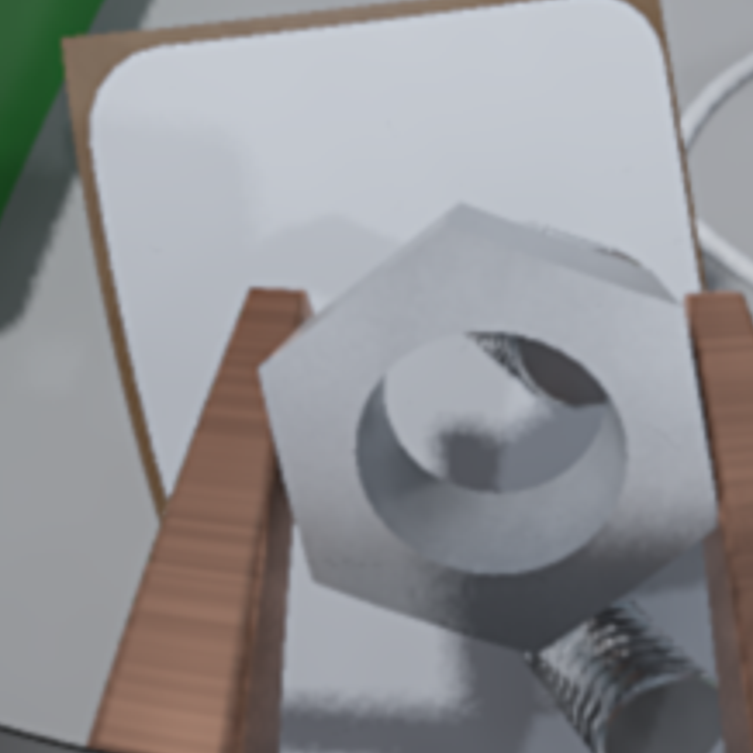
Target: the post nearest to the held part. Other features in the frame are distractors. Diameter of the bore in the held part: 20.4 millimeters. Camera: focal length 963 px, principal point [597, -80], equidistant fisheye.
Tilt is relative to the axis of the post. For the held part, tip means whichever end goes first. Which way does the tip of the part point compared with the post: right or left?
Right

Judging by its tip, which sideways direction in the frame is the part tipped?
Right

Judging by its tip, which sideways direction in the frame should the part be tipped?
Left

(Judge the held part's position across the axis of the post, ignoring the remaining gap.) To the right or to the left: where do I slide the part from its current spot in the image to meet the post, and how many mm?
To the right, 16.4 mm

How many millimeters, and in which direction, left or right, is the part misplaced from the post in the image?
16.4 mm, left

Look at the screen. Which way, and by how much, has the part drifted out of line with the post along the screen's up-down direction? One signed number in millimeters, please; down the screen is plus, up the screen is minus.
+1.2 mm

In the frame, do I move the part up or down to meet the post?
up

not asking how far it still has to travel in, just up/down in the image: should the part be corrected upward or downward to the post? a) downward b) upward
b
